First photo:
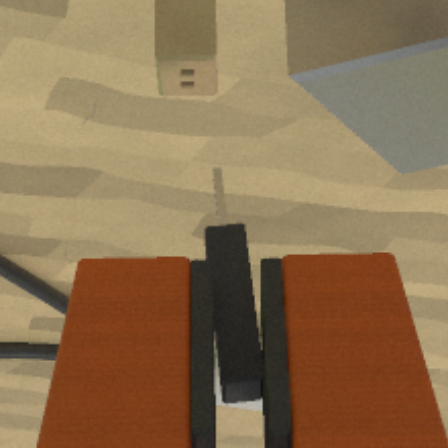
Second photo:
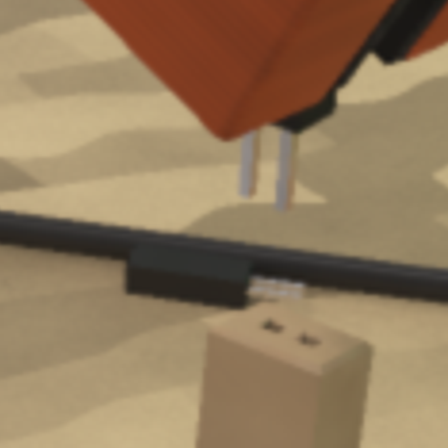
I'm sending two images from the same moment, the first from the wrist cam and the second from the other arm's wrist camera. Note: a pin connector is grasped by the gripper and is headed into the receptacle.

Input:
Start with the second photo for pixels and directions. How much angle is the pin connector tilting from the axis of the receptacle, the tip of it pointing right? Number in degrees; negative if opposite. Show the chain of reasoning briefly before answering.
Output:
Tip at x=265, y=201
10 mm back along its center line: x=277, y=46
If it were straight, that would be at x=284, y=40
The difference has a component of 5.4 px left
At about 17.96 px/mm, that's 5.4 / 17.96 = 0.3 mm
Its tail end leans asin(0.3 / 10) = 2° that way, so its tip points right
Answer: 2
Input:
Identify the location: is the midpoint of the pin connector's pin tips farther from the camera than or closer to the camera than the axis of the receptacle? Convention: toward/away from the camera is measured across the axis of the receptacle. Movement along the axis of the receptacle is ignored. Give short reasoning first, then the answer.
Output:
The second photo: tip at x=265, y=201, receptacle at x=291, y=332
The first photo: tip at x=217, y=175, receptacle at x=187, y=78
Let g be the gap along the axis, d the offset away from the second photo's camera, and s the offset to the right in the second photo
s ≈ -2.4 mm
In the second photo it looks 7.4 mm out along the axis: 0.9 g + 0.44 d = 7.4
In the first photo it looks 2.6 mm across the axis (right is positive): -0.84 d - 0.54 s = 2.6
Solving: g = 9.0 mm, d = -1.6 mm
Answer: Closer
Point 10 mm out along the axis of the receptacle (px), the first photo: x=188, y=180
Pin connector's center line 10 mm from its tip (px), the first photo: x=230, y=282
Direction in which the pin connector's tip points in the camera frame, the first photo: [-0.10, -0.82, 0.57]
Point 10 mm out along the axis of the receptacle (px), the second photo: x=310, y=180
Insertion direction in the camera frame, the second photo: [-0.02, 0.89, 0.45]
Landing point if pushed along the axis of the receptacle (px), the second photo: x=249, y=338
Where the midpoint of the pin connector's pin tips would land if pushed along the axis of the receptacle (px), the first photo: x=215, y=84
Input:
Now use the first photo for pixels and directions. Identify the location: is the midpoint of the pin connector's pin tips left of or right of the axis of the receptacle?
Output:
Right
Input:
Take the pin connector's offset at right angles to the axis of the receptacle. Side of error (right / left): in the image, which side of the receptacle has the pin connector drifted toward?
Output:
Right
